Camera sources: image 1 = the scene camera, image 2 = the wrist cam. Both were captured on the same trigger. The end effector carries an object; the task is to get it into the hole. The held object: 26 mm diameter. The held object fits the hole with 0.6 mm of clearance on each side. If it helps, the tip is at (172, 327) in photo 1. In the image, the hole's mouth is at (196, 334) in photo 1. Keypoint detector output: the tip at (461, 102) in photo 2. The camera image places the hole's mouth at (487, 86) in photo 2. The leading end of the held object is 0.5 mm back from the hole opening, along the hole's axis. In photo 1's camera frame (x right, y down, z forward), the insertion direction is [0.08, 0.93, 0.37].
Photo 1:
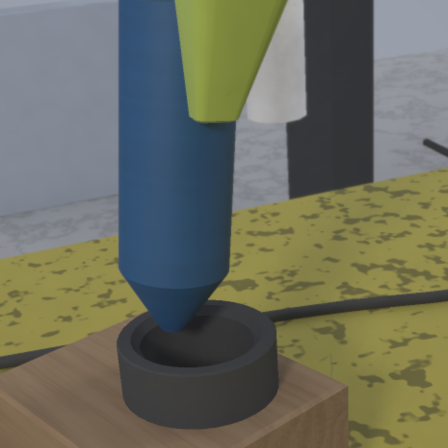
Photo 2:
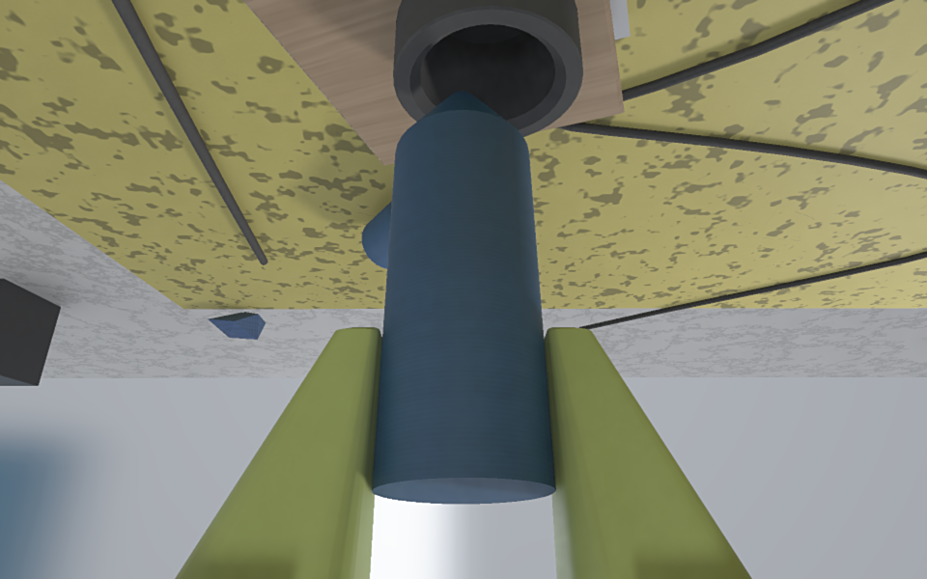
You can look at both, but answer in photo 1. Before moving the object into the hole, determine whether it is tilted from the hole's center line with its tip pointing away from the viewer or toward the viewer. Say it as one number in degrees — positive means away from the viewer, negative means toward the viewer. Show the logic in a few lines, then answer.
Tip at (172, 327)
50 mm back along its center line: (177, 122)
If it were straight, that would be at (153, 125)
The difference has a component of 1.6 px away from the viewer
At about 1.1 px/mm, that's 1.6 / 1.1 = 1.5 mm
Its rear end leans asin(1.5 / 50) = 2° that way, so its tip points toward the viewer
=> -2
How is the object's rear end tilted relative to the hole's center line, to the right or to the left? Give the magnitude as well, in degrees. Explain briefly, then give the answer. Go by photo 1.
Tip at (172, 327)
50 mm back along its center line: (177, 122)
If it were straight, that would be at (153, 125)
The difference has a component of 24.1 px to the right
At about 4.54 px/mm, that's 24.1 / 4.54 = 5.3 mm
Its rear end leans asin(5.3 / 50) = 6° that way, so its tip points to the left
=> 6° right
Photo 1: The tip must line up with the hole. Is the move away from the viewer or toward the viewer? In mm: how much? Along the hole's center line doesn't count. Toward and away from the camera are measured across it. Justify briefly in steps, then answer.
Photo 1: tip at (172, 327), hole at (196, 334)
Photo 2: tip at (461, 102), hole at (487, 86)
Let g be the gap along the axis, d the offset away from photo 1's camera, and s the offset to the right in photo 1
s ≈ -5.4 mm
In photo 1 it looks 2.1 mm out along the axis: 0.88 g + 0.47 d + 0.01 s = 2.1
In photo 2 it looks -5.4 mm across the axis (right is positive): -0.93 d + 0.35 s = -5.4
Solving: g = 0.4 mm, d = 3.8 mm
=> 3.8 mm toward
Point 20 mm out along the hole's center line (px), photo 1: (189, 256)
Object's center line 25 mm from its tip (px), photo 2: (462, 199)
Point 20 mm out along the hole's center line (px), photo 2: (489, 171)
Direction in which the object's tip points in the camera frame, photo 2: [0.00, -0.88, 0.47]
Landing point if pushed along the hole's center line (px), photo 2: (461, 100)
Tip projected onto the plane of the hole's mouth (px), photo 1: (172, 328)
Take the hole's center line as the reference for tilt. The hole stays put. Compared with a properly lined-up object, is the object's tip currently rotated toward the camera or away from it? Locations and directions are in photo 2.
The tip is rotated 6° away from the camera.
